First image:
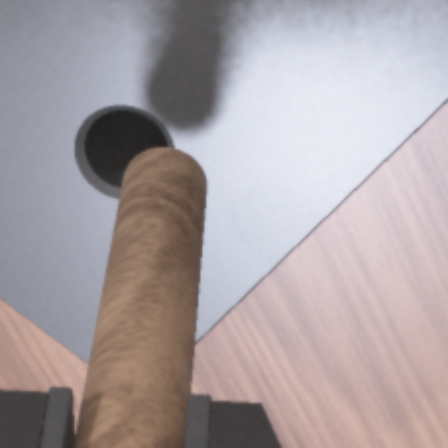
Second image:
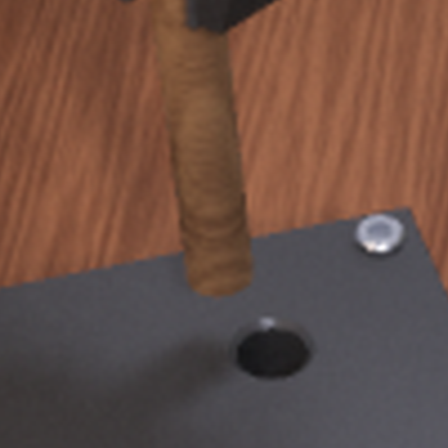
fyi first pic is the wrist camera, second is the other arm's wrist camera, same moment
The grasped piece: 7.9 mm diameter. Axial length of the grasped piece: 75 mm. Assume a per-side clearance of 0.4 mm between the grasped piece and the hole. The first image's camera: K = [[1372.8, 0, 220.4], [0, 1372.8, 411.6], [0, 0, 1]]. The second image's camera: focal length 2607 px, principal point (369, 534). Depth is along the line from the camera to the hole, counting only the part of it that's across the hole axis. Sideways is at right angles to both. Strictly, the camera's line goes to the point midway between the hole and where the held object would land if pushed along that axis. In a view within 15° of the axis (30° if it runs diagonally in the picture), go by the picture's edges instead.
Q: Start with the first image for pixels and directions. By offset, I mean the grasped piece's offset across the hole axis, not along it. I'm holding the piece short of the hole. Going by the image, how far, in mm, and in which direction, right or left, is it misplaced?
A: 4.7 mm, right
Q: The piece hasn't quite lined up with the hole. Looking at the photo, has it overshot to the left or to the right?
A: It has overshot to the right.
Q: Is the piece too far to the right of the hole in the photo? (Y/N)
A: Y
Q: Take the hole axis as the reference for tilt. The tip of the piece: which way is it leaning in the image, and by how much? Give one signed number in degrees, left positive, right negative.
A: 5.2°
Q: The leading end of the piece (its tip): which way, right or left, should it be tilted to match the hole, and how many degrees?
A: Right, 5.2°
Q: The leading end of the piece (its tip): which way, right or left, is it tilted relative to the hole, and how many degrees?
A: Left, 5.2°
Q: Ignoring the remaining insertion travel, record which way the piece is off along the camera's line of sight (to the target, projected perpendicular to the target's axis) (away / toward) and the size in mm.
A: Toward, 3.8 mm
